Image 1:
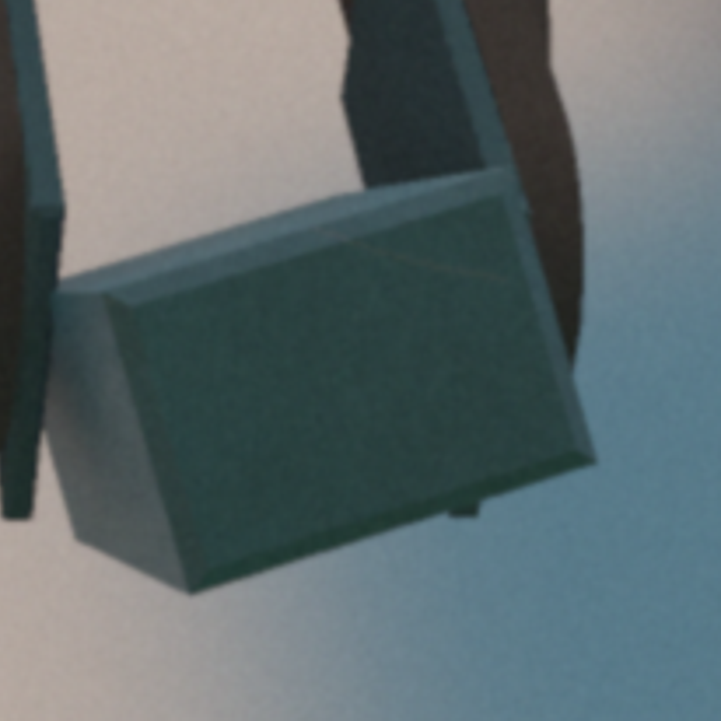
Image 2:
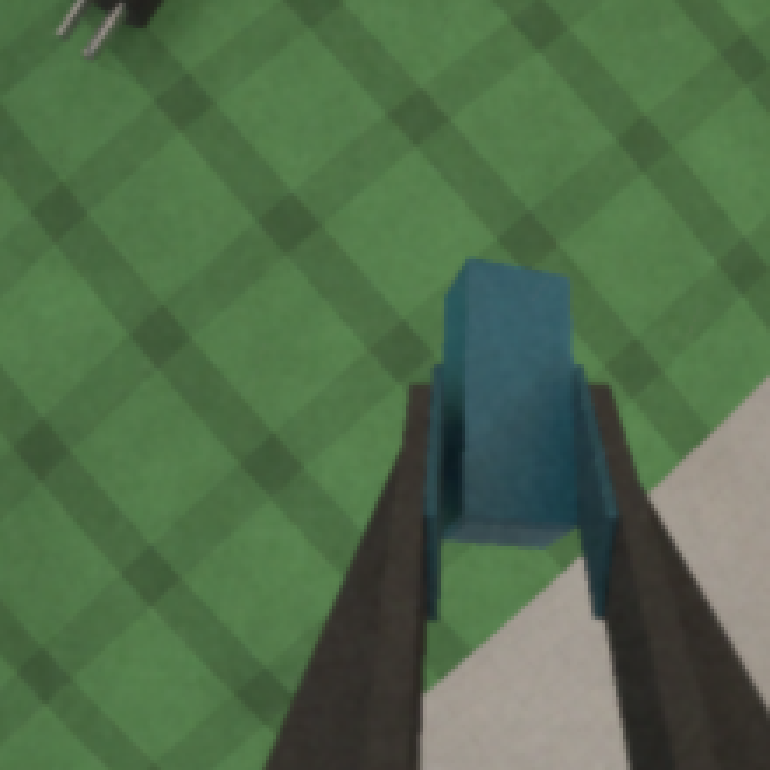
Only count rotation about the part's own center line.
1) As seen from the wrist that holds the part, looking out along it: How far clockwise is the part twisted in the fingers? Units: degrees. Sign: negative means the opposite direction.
17
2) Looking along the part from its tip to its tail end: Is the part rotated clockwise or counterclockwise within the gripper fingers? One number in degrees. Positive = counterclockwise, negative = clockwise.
17
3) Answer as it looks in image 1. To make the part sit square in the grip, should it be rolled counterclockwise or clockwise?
clockwise
